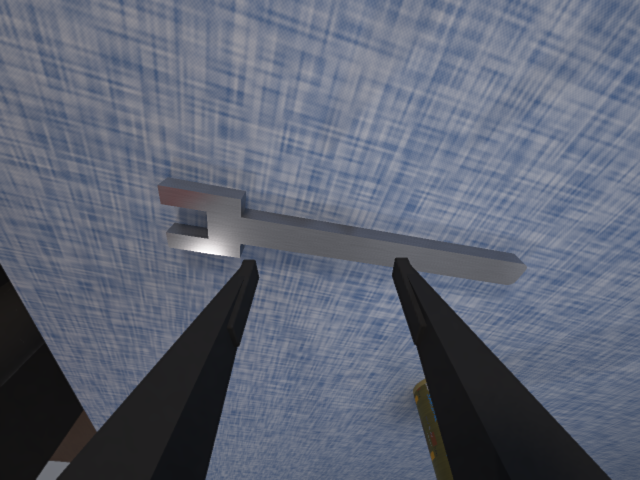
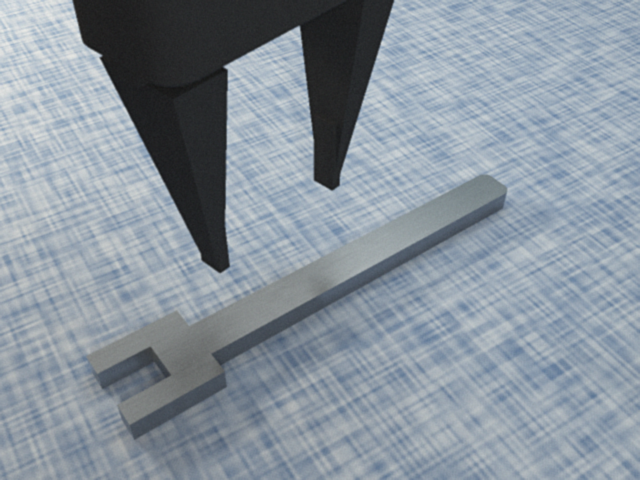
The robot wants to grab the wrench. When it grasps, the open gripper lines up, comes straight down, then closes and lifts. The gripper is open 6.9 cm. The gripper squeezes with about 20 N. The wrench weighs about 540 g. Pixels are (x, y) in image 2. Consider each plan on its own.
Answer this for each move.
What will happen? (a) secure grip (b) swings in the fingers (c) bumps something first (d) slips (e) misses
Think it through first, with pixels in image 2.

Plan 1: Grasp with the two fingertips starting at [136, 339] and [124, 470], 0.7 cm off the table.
Way in: a finger hits the wrench at [133, 332].
Answer: c

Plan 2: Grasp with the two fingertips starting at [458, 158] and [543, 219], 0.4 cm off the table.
Way in: clear.
The fingers overlap it by 0.8 cm from their tips.
They meet a corner or a slope.
That's too steep for friction to hold.
Answer: d

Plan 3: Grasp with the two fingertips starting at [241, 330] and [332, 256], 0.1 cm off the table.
Way in: a finger hits the wrench at [223, 316].
Answer: c
